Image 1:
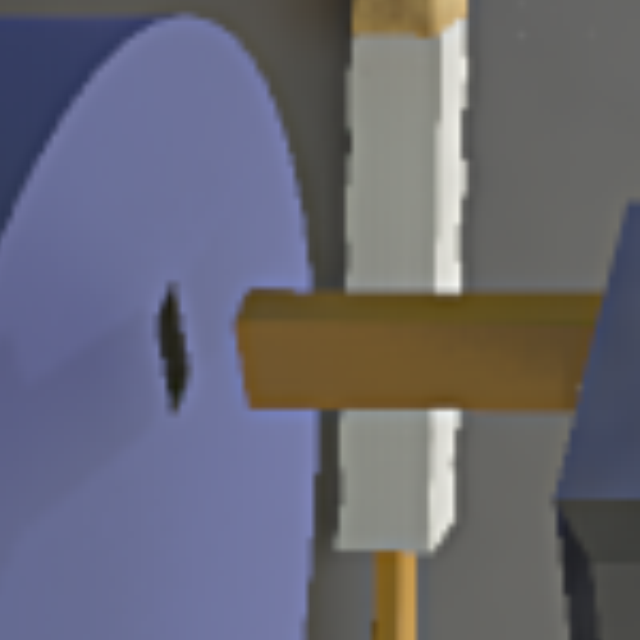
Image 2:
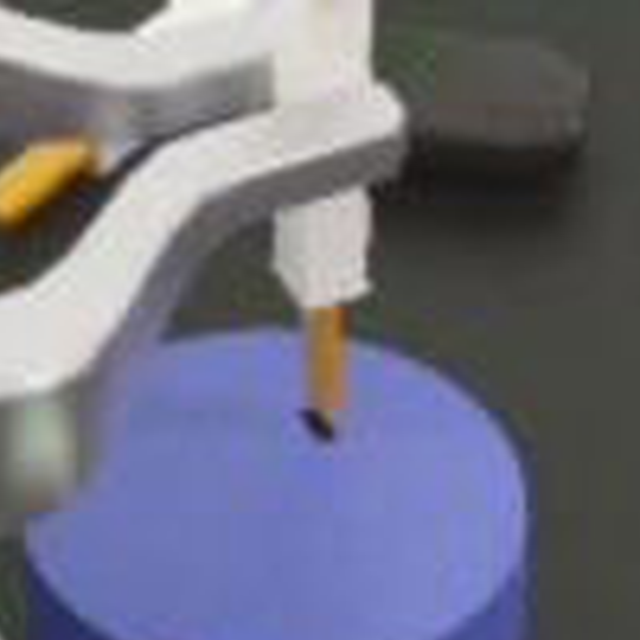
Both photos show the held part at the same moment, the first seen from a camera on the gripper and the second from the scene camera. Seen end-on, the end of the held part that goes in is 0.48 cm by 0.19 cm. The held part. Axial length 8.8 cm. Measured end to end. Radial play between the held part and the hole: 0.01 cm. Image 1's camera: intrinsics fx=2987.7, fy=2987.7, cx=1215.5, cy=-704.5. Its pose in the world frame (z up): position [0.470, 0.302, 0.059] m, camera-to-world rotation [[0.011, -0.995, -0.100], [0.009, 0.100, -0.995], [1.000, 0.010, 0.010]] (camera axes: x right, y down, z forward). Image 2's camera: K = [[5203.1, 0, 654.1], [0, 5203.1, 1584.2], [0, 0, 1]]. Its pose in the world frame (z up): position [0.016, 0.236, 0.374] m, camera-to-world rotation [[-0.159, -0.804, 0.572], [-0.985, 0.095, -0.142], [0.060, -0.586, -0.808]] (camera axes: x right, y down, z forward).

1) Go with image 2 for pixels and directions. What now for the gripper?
It's lined up and straight, so slide it straight in.

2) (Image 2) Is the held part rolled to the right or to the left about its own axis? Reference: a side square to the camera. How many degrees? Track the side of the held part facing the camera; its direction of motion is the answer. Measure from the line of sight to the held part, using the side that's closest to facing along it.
Unclear from this view: somewhere between 16° right and 62° right. I'd look again from closer, or from another side.

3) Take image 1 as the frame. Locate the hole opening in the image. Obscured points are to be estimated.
(173, 349)

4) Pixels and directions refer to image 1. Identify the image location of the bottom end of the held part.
(246, 349)

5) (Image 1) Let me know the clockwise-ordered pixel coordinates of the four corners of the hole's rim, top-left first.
(173, 282), (190, 375), (173, 416), (156, 321)

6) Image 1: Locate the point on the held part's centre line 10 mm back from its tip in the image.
(492, 351)

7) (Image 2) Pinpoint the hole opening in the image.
(318, 424)

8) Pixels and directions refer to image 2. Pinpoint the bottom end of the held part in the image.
(318, 401)

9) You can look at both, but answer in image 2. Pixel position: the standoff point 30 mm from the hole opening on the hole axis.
(321, 184)

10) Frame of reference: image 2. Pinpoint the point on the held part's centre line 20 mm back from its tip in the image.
(320, 242)

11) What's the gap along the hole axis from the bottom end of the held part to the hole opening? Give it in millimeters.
3.0 mm

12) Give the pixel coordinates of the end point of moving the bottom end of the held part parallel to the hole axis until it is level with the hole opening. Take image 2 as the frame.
(318, 424)

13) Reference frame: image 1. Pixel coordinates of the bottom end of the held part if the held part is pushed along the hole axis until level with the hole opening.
(173, 349)
